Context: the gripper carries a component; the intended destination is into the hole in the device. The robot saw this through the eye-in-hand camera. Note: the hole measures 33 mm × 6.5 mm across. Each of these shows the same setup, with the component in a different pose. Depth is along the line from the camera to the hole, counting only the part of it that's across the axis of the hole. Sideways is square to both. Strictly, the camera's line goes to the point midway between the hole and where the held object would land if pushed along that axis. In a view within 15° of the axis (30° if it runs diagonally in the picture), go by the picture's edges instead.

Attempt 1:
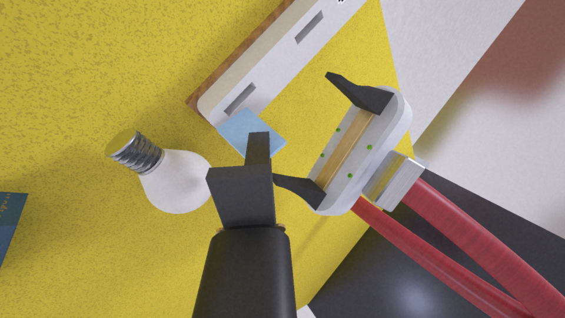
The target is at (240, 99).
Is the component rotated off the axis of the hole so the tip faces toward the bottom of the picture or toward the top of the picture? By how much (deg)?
3° up

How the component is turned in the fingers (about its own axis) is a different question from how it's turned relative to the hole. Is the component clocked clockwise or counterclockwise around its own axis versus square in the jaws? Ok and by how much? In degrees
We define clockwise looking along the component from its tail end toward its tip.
19° counterclockwise

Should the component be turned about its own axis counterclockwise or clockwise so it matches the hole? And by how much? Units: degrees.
15° counterclockwise

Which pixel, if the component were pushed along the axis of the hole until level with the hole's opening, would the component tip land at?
(229, 116)

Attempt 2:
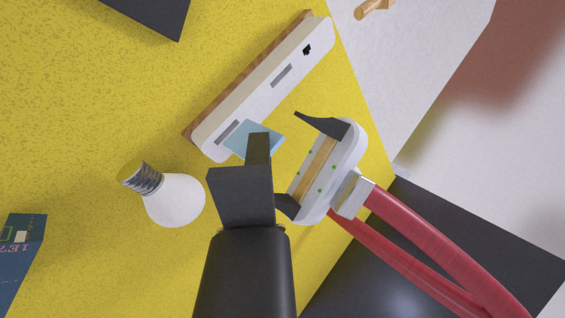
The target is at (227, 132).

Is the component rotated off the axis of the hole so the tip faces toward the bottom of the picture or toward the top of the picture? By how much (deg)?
5° down

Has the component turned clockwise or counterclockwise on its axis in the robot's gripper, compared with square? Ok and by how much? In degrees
25° counterclockwise

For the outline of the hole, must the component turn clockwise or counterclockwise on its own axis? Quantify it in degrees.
4° counterclockwise

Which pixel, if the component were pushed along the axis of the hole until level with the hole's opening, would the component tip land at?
(219, 120)

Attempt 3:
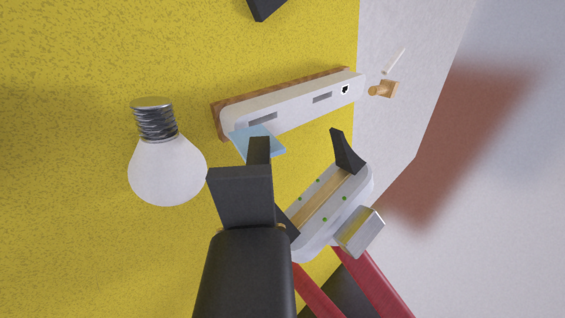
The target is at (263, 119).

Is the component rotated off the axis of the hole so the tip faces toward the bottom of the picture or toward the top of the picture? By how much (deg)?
8° up

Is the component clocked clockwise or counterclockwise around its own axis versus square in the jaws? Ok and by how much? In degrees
0°

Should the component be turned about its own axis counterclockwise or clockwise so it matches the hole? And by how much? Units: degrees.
0°

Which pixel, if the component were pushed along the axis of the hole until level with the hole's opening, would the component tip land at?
(243, 128)

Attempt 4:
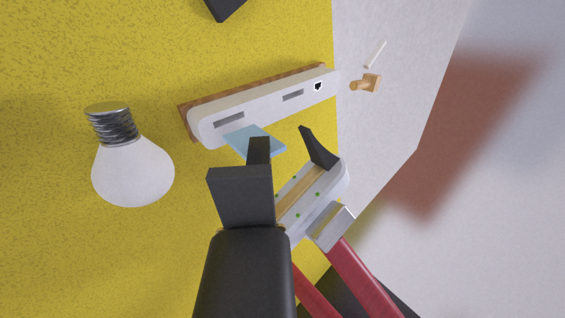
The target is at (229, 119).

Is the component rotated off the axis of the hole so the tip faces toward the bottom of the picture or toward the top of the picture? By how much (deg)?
1° up

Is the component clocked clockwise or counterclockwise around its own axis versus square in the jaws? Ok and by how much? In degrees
0°

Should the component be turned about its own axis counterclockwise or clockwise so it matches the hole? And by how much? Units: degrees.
2° counterclockwise

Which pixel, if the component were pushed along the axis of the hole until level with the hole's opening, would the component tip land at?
(225, 121)

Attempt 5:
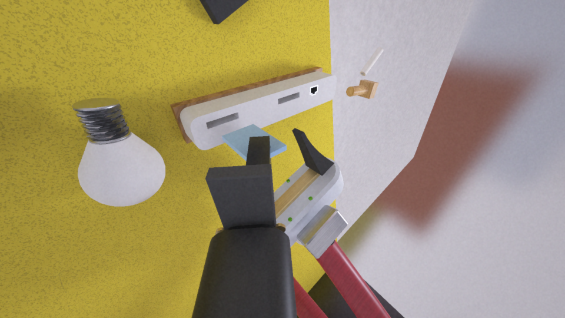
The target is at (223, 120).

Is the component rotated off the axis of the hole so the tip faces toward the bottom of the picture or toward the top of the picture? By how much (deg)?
0°

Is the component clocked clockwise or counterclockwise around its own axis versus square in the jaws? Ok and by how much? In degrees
0°

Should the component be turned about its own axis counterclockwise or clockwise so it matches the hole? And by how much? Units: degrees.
0°

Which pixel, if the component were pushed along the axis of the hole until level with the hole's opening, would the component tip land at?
(223, 120)

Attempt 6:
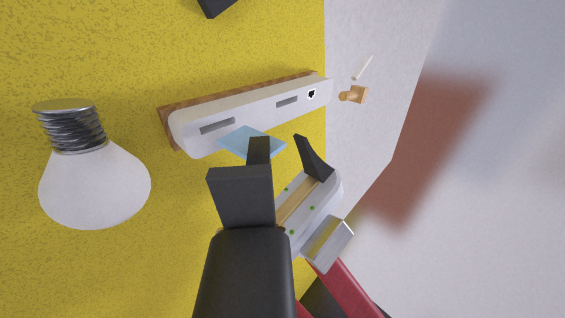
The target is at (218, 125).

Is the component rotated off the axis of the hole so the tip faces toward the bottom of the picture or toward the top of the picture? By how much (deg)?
5° down

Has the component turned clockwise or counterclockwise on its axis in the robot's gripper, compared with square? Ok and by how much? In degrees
0°

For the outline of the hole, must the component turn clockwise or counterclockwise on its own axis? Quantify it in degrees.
3° clockwise

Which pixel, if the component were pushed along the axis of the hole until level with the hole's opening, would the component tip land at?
(223, 129)

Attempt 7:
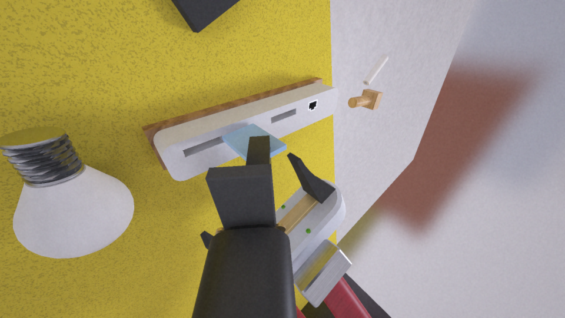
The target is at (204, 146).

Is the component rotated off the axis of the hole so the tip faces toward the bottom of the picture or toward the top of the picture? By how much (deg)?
0°

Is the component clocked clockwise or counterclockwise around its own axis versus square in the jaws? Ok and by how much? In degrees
2° counterclockwise

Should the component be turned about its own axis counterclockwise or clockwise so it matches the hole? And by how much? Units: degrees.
3° clockwise

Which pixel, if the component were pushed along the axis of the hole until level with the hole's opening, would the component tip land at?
(237, 130)

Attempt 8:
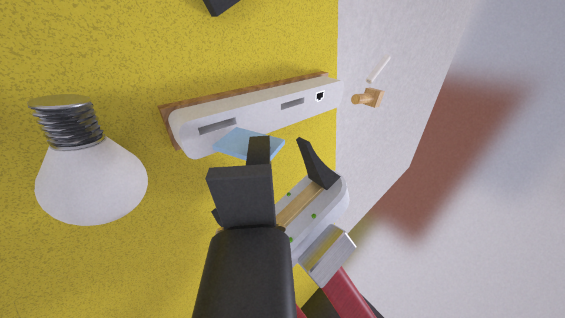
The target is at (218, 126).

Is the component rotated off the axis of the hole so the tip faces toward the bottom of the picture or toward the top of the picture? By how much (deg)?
20° down

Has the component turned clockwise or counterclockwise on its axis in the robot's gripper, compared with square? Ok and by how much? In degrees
0°

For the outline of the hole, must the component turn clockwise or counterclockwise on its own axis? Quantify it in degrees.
3° clockwise

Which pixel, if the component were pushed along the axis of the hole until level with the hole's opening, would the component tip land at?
(219, 132)
